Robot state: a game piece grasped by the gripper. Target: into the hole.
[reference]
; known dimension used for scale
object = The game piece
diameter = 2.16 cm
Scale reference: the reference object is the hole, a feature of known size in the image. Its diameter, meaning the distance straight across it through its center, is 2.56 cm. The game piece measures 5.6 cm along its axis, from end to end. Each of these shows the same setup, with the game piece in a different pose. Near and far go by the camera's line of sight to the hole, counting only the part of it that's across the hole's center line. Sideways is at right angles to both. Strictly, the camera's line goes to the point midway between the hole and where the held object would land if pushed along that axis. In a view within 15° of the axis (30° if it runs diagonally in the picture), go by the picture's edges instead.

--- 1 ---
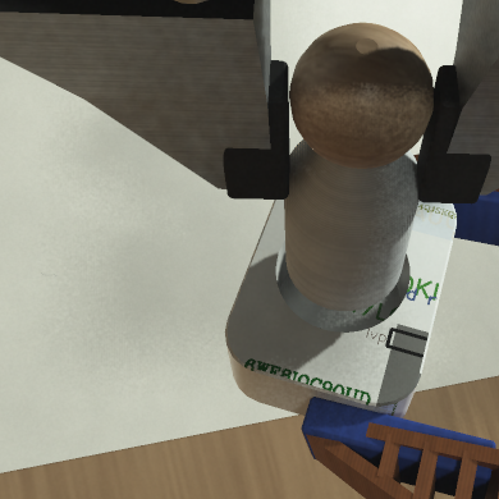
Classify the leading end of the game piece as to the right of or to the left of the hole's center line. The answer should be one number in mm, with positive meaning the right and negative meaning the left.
0

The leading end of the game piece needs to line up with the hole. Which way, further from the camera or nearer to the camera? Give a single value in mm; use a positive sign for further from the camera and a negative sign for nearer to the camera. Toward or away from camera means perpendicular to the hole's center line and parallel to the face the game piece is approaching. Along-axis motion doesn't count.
0
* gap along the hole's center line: 4 mm

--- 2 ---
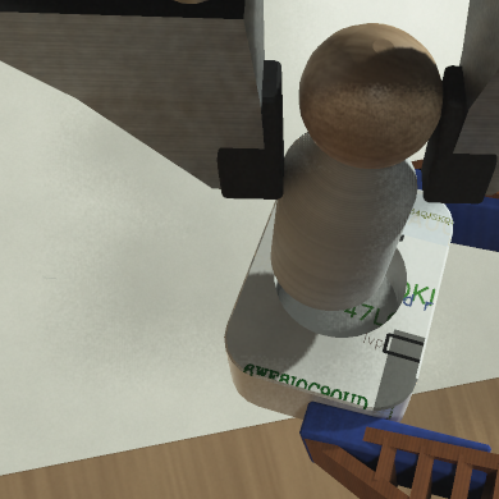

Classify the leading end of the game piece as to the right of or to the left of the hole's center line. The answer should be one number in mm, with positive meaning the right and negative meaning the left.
-3

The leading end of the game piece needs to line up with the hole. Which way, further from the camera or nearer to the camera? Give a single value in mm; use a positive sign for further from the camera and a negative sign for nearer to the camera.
0
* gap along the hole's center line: 7 mm

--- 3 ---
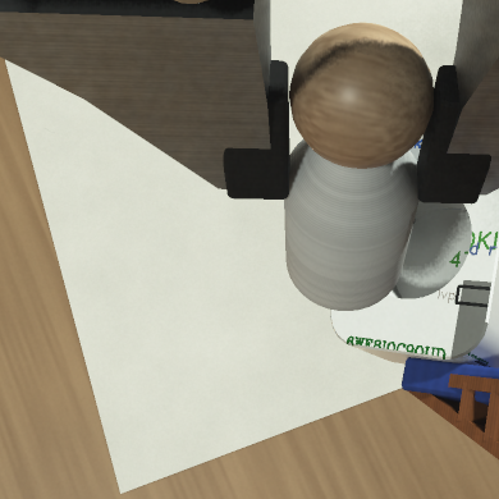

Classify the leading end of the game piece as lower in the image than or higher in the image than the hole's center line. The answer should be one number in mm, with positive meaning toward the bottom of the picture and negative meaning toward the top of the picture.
+11
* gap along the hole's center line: 22 mm

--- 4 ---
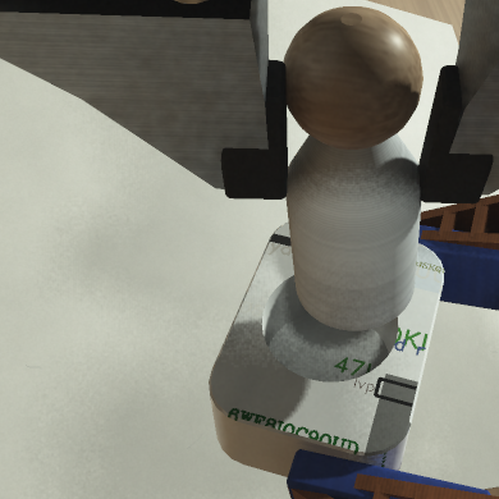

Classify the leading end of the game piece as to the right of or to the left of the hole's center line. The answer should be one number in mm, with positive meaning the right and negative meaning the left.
+4

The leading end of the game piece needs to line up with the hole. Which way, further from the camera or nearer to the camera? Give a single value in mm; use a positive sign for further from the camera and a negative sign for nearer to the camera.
-3
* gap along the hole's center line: 9 mm

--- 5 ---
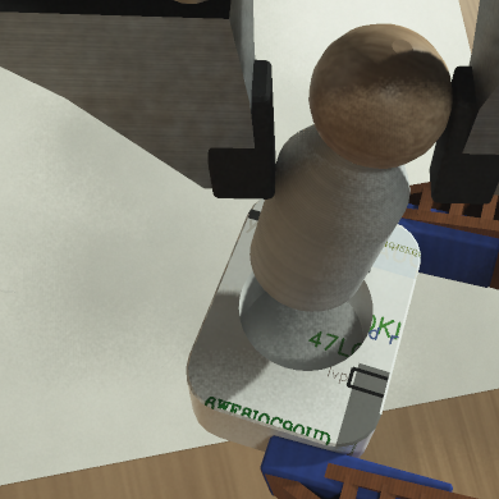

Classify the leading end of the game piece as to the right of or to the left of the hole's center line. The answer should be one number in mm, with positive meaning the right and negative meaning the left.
-1

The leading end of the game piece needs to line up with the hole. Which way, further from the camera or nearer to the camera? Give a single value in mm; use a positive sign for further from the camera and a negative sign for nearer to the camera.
-5
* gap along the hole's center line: 9 mm

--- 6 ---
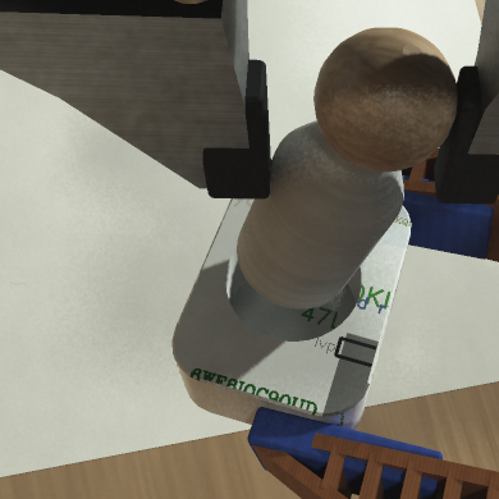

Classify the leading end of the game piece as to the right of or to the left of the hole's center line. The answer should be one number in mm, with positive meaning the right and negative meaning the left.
0

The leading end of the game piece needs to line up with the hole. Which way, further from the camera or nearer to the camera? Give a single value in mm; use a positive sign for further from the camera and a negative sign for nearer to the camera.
-2
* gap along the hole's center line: 5 mm

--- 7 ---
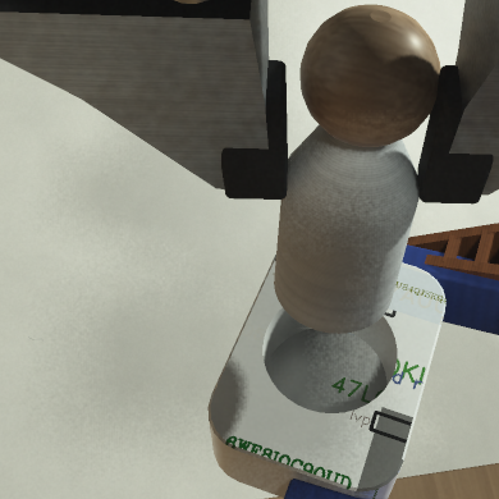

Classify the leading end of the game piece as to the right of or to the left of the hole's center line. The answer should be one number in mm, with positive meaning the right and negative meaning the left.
-1

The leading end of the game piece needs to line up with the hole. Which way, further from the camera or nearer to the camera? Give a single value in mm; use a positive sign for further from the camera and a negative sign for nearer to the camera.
-6
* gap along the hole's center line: 14 mm

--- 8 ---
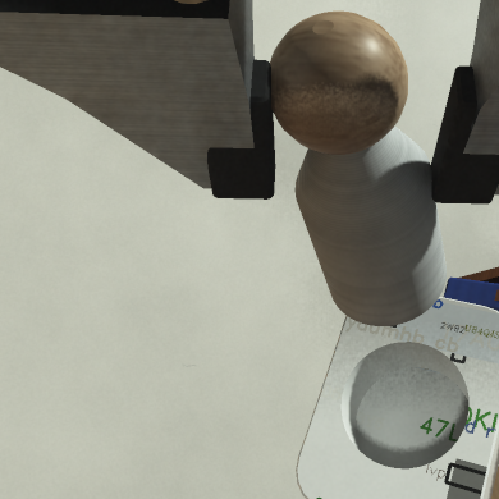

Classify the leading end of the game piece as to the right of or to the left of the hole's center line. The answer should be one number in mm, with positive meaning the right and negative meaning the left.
+6

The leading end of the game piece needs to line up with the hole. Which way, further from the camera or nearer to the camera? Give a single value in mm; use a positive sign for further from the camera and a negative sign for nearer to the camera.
-14
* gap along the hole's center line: 25 mm
